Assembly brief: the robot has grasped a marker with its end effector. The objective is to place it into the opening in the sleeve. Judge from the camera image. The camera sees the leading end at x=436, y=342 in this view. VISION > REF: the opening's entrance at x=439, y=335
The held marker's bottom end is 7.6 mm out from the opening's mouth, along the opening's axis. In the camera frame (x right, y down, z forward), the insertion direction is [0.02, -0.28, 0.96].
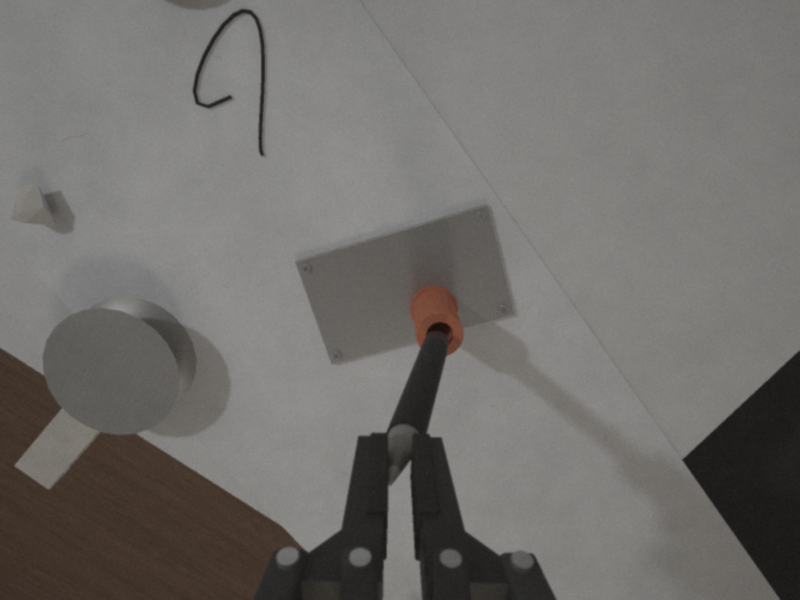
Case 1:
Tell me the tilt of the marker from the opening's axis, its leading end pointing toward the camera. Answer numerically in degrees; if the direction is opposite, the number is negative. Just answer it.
-3

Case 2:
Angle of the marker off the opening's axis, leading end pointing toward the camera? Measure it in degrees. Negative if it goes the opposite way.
-3

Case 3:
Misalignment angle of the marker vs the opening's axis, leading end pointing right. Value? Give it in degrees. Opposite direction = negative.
10

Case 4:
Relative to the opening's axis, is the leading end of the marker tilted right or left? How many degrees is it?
Right, 10°
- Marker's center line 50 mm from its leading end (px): x=423, y=382
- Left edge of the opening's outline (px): x=426, y=337
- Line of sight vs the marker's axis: 20°
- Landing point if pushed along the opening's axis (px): x=435, y=337
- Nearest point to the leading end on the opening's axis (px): x=440, y=340
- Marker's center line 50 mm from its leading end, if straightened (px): x=445, y=385
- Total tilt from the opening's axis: 10°
